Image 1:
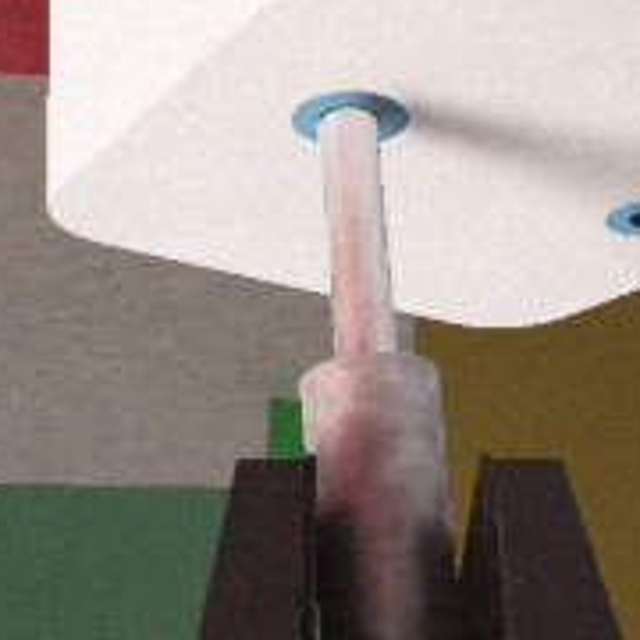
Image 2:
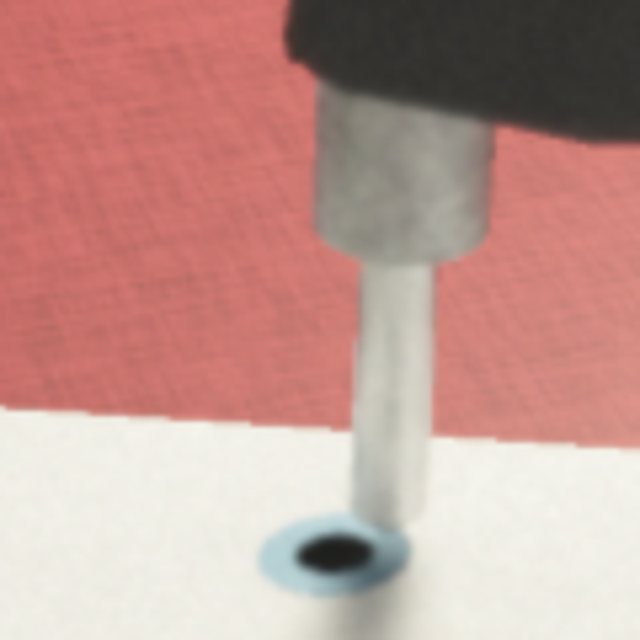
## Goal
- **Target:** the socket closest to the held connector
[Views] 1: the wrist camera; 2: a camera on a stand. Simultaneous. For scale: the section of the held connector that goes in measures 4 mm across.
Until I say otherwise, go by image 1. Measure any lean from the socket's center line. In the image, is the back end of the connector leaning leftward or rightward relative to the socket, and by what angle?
Rightward, 4°
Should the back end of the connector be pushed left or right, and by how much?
Left, 4°
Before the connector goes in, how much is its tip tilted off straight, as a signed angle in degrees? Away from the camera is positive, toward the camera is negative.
+4°
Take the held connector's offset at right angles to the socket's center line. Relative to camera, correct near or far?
Far
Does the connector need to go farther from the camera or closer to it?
Farther from the camera, by 3 mm.
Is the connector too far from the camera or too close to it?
Too close to the camera, by 3 mm.
